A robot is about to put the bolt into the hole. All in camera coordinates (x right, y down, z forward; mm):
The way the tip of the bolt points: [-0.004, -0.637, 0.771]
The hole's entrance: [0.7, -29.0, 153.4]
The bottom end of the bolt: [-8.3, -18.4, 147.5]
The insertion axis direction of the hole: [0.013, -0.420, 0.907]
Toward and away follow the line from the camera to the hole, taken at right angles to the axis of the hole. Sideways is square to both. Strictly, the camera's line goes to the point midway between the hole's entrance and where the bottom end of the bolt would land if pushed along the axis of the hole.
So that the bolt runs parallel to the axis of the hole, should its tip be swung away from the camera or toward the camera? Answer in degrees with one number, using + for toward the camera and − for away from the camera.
-14
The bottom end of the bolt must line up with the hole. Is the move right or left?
right
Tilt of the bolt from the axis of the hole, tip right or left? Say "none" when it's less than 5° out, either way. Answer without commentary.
none
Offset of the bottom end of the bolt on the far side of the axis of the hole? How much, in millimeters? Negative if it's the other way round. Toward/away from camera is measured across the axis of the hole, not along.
8.3
